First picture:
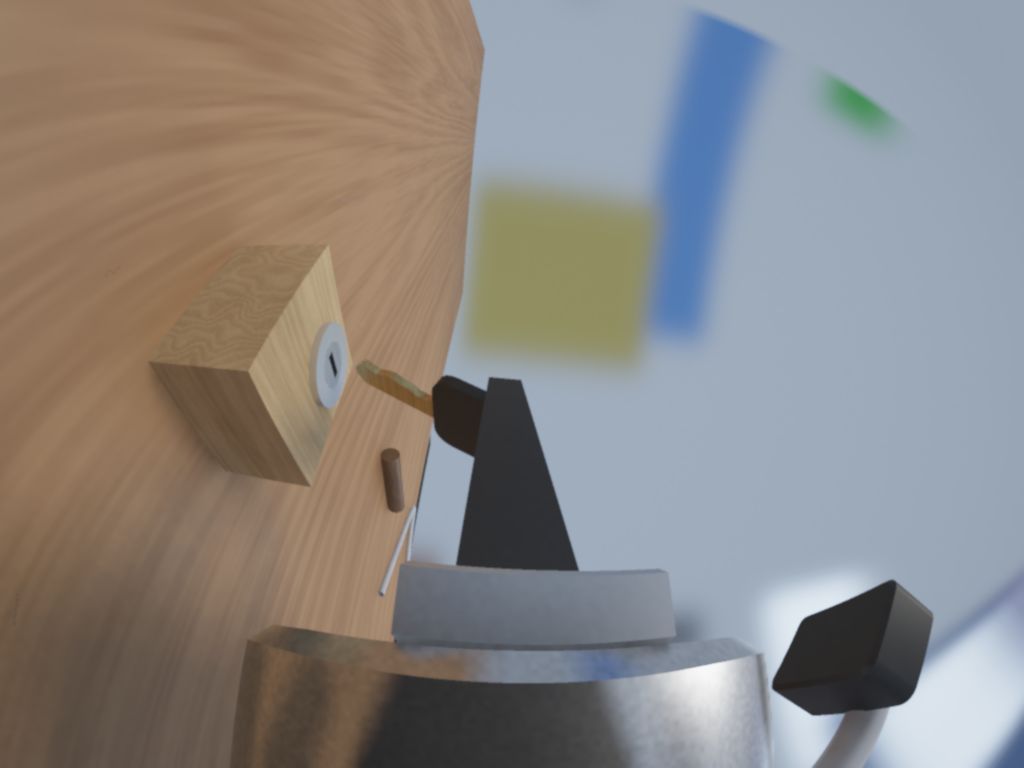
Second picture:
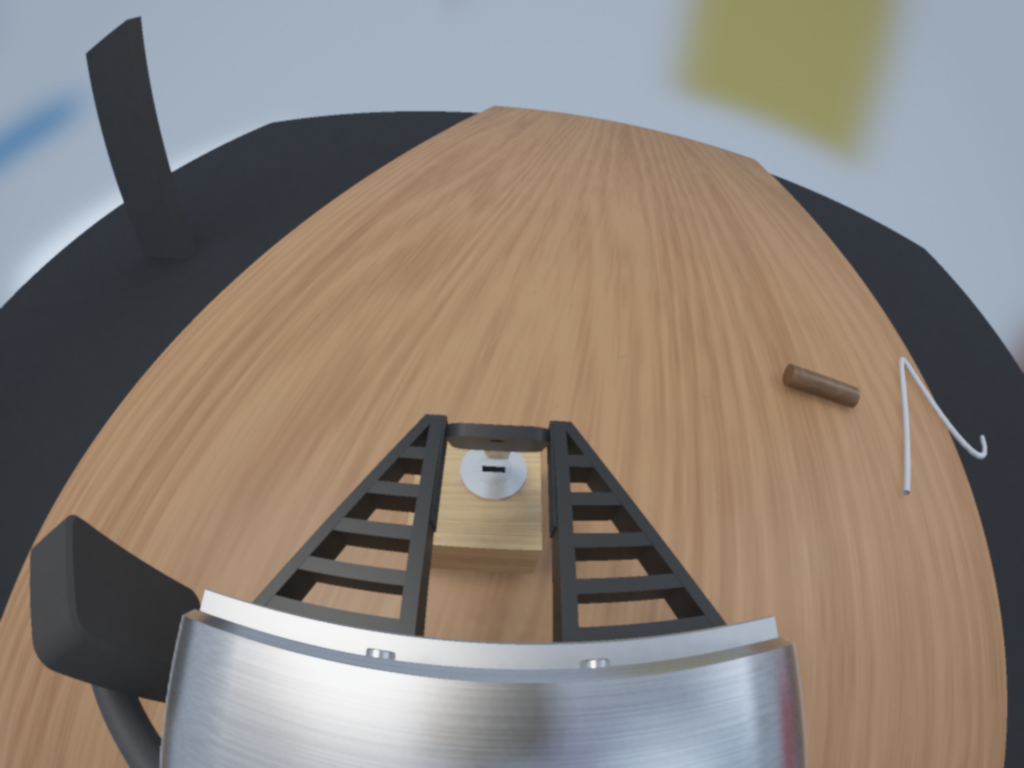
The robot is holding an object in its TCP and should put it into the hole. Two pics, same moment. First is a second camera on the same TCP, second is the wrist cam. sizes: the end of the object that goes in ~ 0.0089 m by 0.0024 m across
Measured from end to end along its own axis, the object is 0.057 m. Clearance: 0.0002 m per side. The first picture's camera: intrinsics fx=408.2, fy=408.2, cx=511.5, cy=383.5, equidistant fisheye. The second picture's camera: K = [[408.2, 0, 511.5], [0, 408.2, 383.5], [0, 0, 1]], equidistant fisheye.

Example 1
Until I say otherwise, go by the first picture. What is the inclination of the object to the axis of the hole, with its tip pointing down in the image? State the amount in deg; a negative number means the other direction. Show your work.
Tip at (358, 366)
30 mm back along its center line: (438, 407)
If it were straight, that would be at (453, 374)
The difference has a component of 32.5 px down in the image
At about 3.43 px/mm, that's 32.5 / 3.43 = 9.5 mm
Its back end leans asin(9.5 / 30) = 18° that way, so its tip points up in the image
=> -18

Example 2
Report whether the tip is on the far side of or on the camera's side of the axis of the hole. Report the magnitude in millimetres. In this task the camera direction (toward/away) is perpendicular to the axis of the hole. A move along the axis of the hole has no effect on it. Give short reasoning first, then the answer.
The first picture: tip at (358, 366), hole at (333, 365)
The second picture: tip at (496, 456), hole at (493, 469)
Let g be the gap along the axis, d the offset away from the first picture's camera, and s the offset downward in the first picture
s ≈ -0.2 mm
In the first picture it looks 8.1 mm out along the axis: 0.93 g + 0.36 d = 8.1
In the second picture it looks 1.0 mm across the axis (right is positive): 0.74 d + 0.67 s = 1.0
Solving: g = 8.1 mm, d = 1.5 mm
=> far side, 1.5 mm

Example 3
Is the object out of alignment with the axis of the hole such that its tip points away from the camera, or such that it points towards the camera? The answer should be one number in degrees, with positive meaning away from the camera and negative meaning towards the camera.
+18

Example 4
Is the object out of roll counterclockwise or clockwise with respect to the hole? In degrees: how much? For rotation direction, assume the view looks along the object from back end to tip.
0°
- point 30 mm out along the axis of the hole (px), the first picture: (426, 373)
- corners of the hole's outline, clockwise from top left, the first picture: (331, 351), (337, 372), (334, 378), (328, 357)
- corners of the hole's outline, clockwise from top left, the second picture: (482, 465), (505, 466), (505, 472), (481, 471)
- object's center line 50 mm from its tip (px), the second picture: (497, 435)
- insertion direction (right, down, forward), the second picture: [-0.06, 0.67, 0.74]
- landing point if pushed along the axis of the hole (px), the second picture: (496, 466)
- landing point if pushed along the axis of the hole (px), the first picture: (335, 364)

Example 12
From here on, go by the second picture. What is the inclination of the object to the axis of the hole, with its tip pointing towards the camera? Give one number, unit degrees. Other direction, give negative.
-26

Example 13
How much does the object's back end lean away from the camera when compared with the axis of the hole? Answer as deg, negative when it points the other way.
-26
